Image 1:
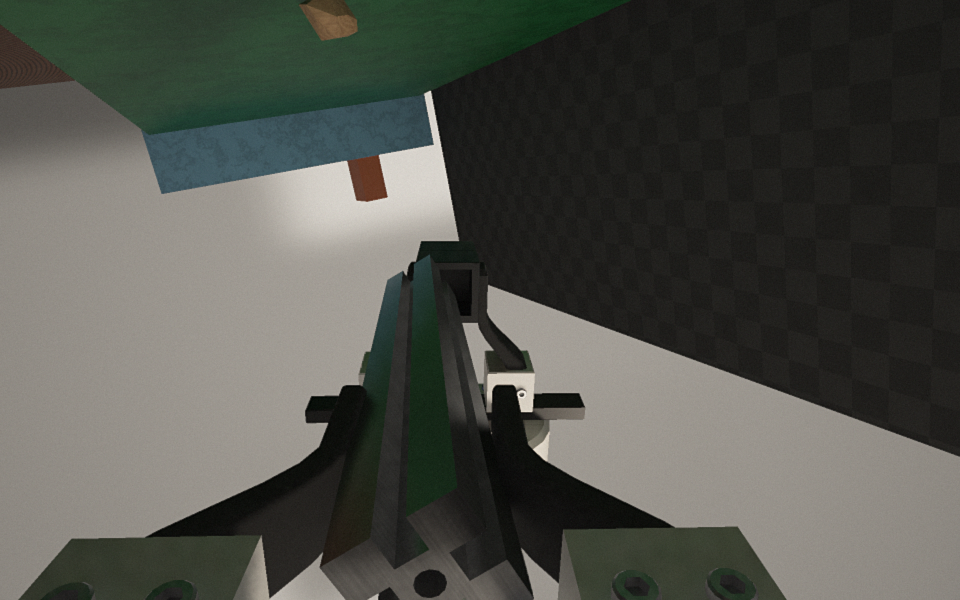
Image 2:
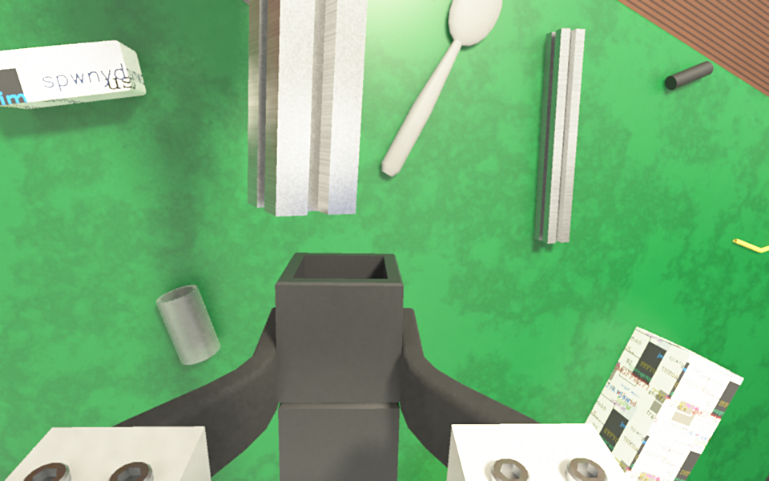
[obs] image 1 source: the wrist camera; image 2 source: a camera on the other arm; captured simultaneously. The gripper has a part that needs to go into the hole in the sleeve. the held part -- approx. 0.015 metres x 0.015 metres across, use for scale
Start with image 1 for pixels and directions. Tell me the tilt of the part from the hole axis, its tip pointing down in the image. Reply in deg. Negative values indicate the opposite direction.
0
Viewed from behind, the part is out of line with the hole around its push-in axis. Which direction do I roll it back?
Clockwise
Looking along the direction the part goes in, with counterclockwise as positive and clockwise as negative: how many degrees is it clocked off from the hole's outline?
31°
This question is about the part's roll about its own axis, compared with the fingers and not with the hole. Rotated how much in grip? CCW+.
+31°
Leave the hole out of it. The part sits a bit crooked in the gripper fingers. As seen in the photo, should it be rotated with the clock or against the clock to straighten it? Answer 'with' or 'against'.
with
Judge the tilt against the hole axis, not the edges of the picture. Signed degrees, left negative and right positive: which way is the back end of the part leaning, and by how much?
+3°
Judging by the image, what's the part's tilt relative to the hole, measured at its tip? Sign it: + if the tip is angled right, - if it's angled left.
-3°
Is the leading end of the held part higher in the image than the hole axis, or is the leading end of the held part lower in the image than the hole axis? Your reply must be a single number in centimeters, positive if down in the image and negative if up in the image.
-0.42
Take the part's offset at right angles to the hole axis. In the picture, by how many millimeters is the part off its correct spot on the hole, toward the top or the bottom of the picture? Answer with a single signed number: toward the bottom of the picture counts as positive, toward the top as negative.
-4.2 mm
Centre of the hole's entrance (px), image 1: [447, 293]
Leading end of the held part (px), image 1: [421, 287]
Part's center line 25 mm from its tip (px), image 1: [422, 309]
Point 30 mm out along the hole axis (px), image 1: [448, 319]
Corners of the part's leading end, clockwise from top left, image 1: [387, 279], [429, 254], [455, 295], [413, 320]
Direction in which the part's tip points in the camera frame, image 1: [-0.11, -0.24, 0.97]
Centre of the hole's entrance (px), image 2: [342, 266]
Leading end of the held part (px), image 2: [300, 208]
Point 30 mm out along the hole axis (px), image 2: [343, 94]
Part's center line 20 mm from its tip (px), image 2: [303, 96]
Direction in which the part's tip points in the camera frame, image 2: [-0.07, 0.98, 0.20]
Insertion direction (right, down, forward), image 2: [-0.02, 0.98, 0.20]
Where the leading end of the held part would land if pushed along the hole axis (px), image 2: [300, 259]
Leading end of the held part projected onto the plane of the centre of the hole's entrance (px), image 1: [422, 280]
